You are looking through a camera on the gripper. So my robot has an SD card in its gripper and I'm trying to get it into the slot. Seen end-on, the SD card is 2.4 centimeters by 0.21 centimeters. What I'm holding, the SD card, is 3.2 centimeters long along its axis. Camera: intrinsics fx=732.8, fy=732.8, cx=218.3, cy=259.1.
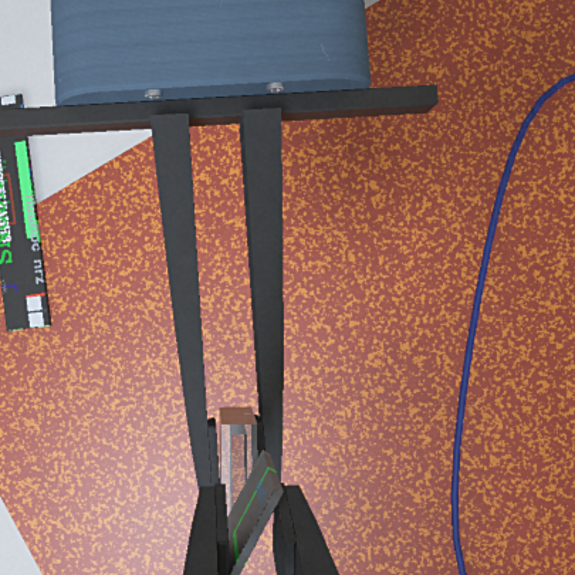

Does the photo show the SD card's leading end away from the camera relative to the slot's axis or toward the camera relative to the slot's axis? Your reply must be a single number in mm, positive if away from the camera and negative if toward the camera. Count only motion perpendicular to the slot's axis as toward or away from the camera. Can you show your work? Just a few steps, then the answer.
Leading end at (244, 493), slot at (239, 483)
Gap along the axis ≈ 8.2 mm
Pushed straight in, it lands at (242, 483)
Its miss has a component of 0.5 px away from the camera
Scale that way ≈ 3.78 px/mm
Offset = 0.5 / 3.78 = 0.1 mm
=> 0.1
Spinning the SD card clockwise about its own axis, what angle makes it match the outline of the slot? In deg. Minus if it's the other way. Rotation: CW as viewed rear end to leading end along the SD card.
-28
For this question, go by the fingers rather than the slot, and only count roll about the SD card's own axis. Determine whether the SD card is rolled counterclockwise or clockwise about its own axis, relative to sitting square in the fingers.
clockwise
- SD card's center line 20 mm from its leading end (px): (248, 521)
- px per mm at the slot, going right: 3.8
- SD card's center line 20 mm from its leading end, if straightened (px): (248, 521)
